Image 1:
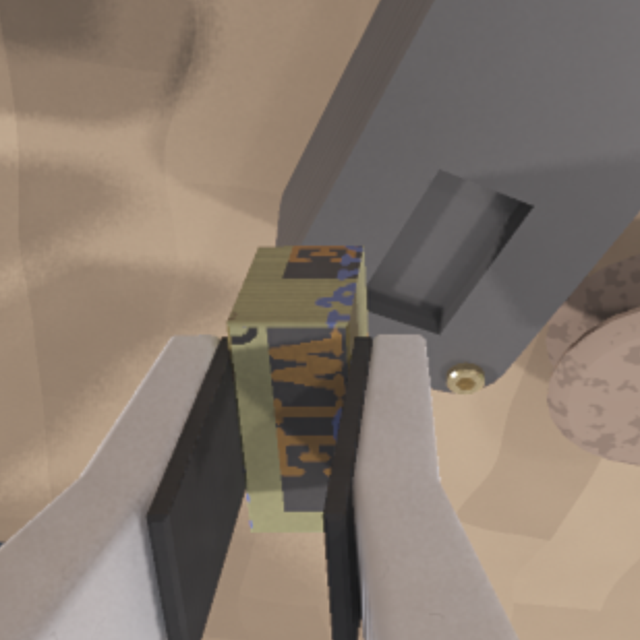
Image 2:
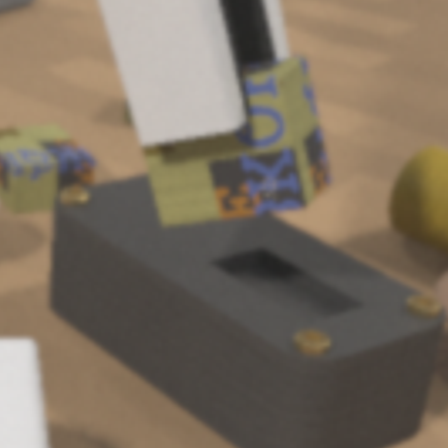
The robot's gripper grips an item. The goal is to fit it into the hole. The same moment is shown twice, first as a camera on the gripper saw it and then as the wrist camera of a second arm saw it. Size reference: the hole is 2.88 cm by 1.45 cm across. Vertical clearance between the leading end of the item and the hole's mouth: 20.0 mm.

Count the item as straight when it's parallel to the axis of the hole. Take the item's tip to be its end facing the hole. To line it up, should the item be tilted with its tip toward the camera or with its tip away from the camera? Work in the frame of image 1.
Tilt it 21.0° with its tip toward the camera.
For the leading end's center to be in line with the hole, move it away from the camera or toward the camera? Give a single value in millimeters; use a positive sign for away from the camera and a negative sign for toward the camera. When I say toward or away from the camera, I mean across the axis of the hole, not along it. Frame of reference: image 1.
3.3
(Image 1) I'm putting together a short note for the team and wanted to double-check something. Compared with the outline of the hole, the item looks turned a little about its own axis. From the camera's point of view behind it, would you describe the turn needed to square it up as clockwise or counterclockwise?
Clockwise
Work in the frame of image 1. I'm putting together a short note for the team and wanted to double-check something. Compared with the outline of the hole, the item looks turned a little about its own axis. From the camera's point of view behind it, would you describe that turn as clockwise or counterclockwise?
Counterclockwise
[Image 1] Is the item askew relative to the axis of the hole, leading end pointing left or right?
right
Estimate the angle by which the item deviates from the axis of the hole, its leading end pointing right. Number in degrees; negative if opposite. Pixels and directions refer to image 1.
2.8
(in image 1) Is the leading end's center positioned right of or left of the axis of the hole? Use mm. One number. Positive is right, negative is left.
-16.0
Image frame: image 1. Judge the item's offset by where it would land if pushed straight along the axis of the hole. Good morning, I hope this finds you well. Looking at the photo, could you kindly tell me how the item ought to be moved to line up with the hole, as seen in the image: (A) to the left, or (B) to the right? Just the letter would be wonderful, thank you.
B
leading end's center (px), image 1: [318, 344]
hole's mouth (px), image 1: [439, 258]
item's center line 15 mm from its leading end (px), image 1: [304, 402]
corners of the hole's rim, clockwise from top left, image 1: [439, 169], [534, 206], [439, 335], [352, 306]
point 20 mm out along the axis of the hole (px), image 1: [442, 364]
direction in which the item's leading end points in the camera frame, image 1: [0.00, -0.49, 0.87]
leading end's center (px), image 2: [246, 205]
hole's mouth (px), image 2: [284, 283]
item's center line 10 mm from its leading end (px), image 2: [233, 150]
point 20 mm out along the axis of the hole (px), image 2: [300, 183]
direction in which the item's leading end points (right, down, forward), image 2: [0.28, 0.88, 0.37]
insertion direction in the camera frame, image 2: [-0.05, 0.85, 0.53]
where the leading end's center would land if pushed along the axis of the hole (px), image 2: [232, 308]
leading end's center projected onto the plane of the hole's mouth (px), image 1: [326, 238]
